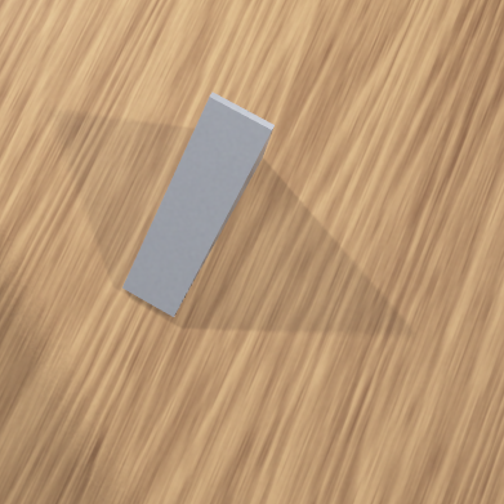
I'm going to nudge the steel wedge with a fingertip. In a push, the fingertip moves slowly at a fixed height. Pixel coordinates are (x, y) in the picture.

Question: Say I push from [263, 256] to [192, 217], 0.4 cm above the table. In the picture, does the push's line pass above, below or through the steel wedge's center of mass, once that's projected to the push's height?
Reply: Below it

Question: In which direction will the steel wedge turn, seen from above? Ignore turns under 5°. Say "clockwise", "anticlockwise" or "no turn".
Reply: clockwise
